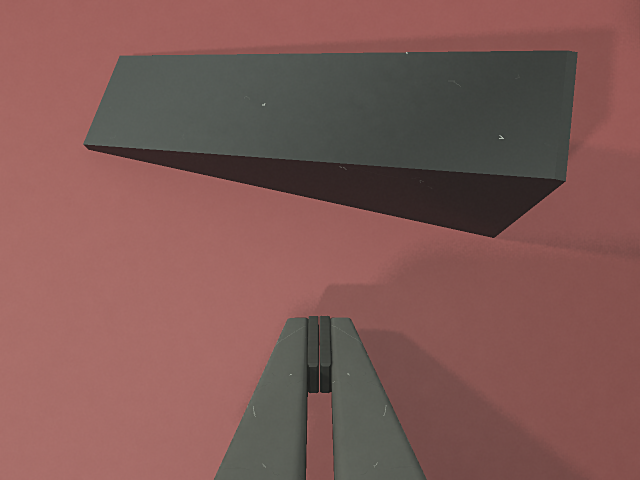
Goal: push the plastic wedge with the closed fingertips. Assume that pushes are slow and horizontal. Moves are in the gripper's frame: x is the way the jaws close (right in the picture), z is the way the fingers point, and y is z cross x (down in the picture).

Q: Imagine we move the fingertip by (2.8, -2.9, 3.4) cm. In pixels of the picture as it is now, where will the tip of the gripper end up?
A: (427, 148)

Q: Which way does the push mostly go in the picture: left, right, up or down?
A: up

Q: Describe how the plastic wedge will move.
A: It slides, and turns counterclockwise by about 20° (seen from above).
